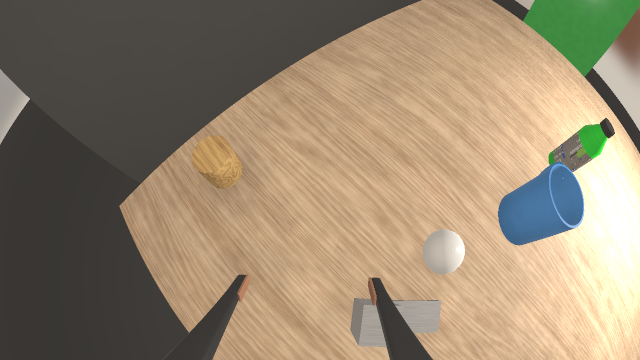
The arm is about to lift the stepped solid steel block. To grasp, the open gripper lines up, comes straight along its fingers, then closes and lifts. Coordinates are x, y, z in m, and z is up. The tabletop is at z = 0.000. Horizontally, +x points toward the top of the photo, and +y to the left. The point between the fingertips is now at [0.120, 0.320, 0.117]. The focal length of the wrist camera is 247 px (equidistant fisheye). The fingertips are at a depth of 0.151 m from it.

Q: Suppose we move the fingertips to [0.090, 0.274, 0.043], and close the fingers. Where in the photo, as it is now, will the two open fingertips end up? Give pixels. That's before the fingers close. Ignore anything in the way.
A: [319, 310] and [401, 306]

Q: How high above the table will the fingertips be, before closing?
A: 0.043 m

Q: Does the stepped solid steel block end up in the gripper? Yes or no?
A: Yes

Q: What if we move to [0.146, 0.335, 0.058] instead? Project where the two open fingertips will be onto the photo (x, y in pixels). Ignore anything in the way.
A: [253, 250] and [339, 252]

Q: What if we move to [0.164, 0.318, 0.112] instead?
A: [257, 218] and [367, 219]

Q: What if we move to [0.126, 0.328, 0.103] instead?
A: [244, 269] and [353, 273]

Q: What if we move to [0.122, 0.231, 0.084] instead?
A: [372, 276] and [459, 268]

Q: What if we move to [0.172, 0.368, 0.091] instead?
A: [208, 213] and [299, 216]

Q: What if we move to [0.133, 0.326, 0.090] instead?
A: [253, 262] and [354, 264]

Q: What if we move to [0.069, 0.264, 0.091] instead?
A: [332, 345] and [431, 336]
